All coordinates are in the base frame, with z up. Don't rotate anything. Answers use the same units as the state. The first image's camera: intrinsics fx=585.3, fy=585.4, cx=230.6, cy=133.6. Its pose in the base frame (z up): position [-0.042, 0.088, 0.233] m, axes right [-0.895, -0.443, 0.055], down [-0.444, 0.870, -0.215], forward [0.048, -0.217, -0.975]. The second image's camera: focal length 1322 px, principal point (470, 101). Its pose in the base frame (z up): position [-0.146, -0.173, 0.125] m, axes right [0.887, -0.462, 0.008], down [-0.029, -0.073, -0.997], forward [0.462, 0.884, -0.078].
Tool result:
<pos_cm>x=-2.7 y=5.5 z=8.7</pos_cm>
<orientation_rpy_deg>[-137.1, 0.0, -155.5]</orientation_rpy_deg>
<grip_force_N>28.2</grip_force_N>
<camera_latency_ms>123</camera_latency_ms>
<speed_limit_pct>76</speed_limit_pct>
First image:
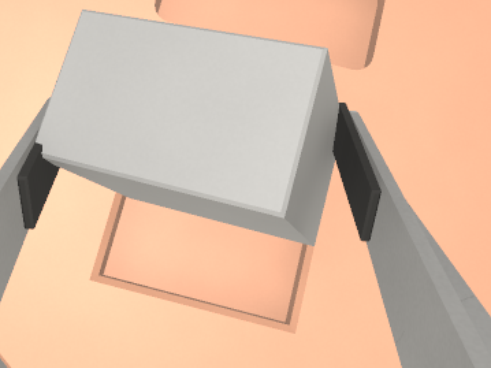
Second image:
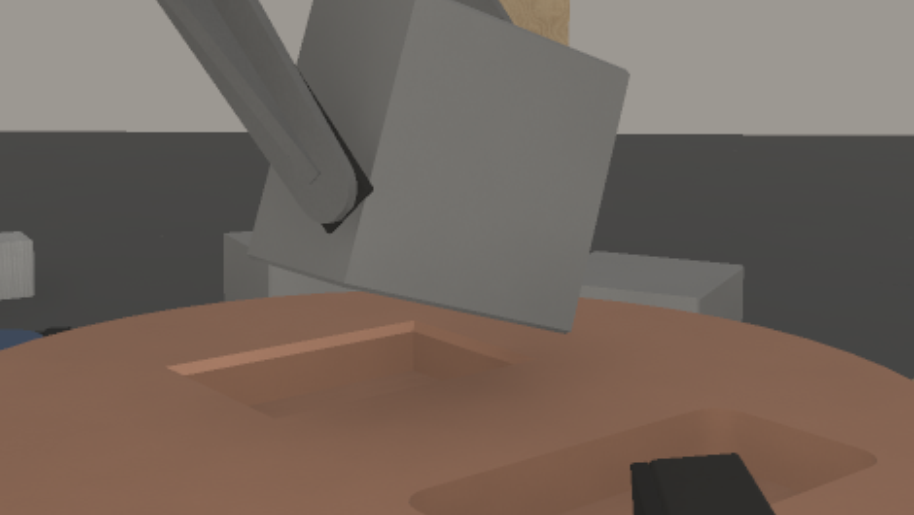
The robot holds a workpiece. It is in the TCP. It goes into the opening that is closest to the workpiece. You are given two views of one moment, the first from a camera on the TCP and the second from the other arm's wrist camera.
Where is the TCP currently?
x=-2.7 y=5.5 z=8.7
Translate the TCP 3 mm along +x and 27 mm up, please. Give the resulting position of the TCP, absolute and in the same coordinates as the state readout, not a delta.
x=-2.4 y=5.5 z=11.4
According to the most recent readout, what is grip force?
28.2 N
